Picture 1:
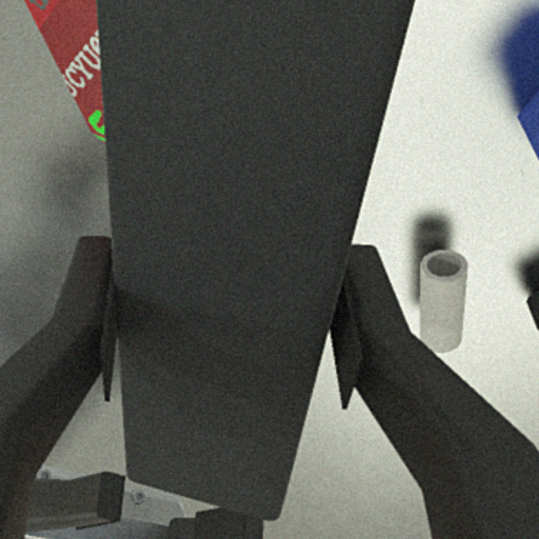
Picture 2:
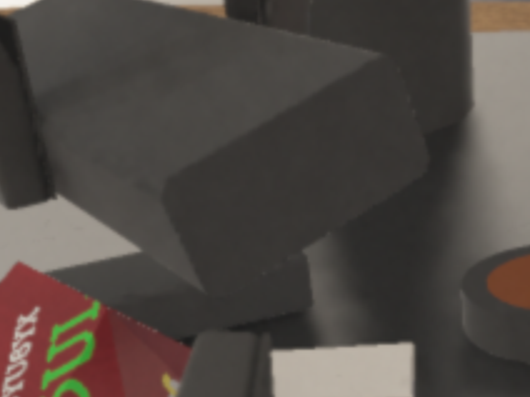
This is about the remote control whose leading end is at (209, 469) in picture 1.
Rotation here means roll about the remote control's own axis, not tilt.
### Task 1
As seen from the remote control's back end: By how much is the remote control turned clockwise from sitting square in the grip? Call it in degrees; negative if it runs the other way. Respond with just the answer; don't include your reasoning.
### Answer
15.8

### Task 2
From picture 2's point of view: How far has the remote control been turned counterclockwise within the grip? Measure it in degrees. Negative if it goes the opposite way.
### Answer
15.8

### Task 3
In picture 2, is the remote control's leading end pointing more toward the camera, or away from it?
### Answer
toward
